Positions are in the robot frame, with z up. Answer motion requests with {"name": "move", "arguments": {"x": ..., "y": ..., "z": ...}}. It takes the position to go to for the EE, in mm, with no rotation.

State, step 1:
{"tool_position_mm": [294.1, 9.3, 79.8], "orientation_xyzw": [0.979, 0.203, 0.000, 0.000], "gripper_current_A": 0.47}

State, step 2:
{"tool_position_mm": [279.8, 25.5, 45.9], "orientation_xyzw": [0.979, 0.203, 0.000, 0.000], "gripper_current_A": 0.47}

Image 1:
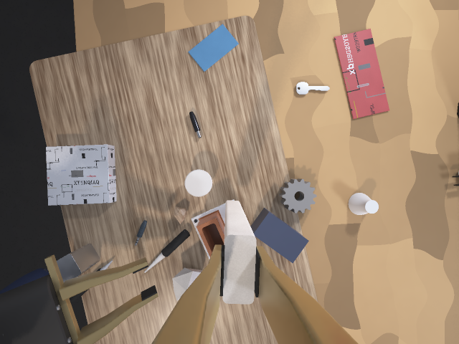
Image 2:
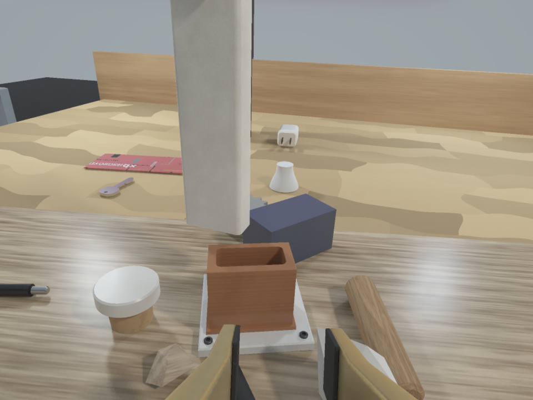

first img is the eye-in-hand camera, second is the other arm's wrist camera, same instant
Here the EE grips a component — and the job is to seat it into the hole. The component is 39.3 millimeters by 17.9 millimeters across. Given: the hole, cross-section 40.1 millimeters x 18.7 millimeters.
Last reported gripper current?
0.47 A
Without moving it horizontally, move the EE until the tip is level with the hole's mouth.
{"name": "move", "arguments": {"x": 279.8, "y": 25.5, "z": 42.1}}
